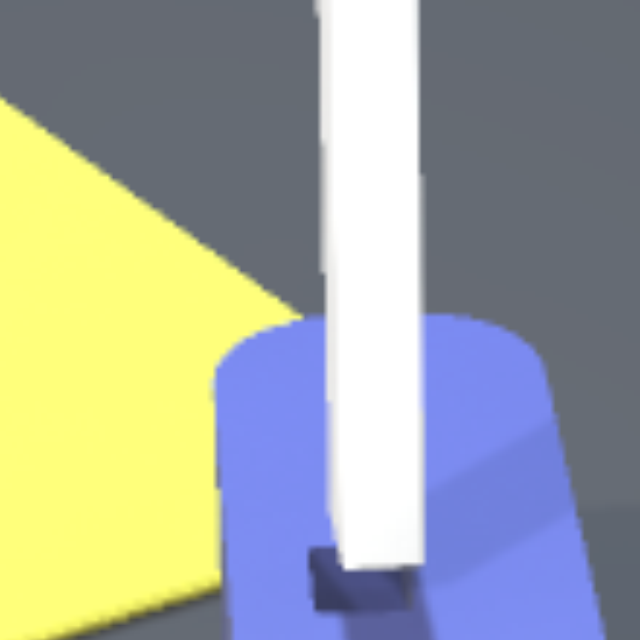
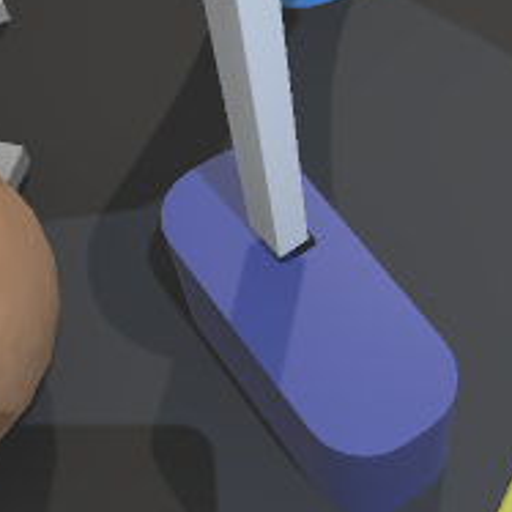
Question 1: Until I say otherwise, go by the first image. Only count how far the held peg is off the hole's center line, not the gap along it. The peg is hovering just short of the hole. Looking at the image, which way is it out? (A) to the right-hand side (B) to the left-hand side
A

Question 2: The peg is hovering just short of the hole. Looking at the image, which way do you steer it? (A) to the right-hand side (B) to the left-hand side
B
